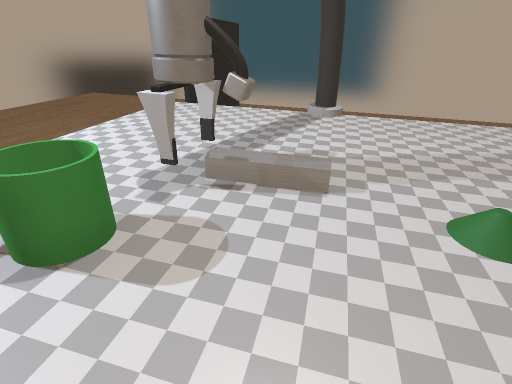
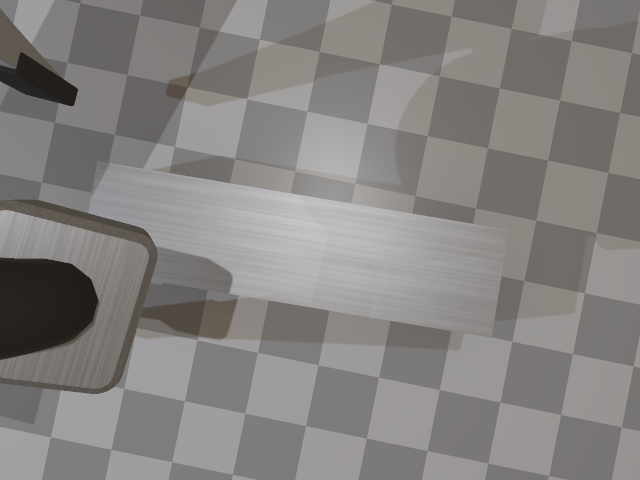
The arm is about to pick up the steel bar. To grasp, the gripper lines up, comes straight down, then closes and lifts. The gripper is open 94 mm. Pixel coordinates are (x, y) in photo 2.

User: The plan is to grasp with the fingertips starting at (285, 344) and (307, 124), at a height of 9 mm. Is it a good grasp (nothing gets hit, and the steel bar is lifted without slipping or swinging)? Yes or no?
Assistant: Yes
